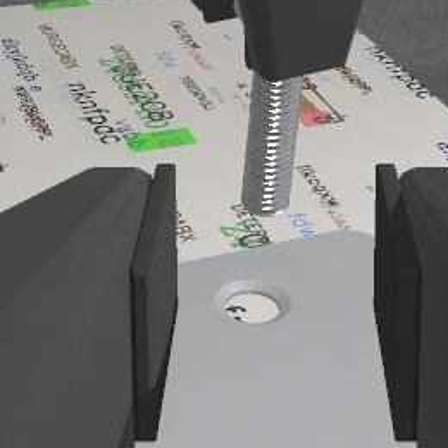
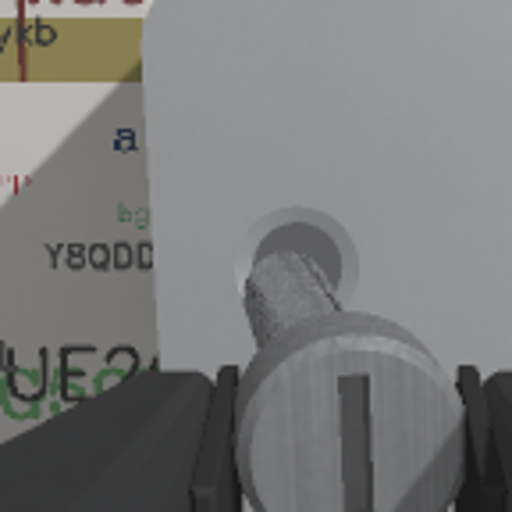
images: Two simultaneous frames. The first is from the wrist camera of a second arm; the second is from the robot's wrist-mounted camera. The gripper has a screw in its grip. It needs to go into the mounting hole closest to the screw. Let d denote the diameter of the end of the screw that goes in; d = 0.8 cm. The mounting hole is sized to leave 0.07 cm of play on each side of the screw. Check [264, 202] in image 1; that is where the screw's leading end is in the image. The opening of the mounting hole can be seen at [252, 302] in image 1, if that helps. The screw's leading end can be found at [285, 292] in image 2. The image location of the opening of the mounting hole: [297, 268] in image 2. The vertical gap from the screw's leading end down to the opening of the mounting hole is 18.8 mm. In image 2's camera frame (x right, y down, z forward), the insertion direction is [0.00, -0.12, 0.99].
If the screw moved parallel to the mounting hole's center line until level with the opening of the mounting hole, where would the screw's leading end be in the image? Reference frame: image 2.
[292, 258]

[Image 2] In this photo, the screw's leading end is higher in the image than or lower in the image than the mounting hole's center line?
Higher

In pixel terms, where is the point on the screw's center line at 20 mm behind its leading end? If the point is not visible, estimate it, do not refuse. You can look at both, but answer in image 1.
[275, 102]

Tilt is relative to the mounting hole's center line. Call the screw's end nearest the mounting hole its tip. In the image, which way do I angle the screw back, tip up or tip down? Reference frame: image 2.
Tip down

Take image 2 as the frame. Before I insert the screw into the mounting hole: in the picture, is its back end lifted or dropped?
Dropped

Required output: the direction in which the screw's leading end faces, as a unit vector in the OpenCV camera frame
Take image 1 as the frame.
[-0.08, 0.84, 0.53]

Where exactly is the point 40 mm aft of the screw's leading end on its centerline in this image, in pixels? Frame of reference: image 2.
[348, 435]

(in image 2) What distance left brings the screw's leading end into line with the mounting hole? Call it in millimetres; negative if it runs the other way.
-0.5

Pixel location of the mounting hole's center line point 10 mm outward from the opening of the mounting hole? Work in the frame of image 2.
[293, 286]

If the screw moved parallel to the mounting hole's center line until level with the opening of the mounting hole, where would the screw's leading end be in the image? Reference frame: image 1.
[257, 299]

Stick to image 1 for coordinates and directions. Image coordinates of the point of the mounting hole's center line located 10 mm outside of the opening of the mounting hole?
[256, 251]

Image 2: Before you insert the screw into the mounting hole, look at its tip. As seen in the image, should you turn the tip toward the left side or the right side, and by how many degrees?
The right side, 8 degrees

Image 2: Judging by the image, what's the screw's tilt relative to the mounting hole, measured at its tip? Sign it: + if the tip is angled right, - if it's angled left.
-8°
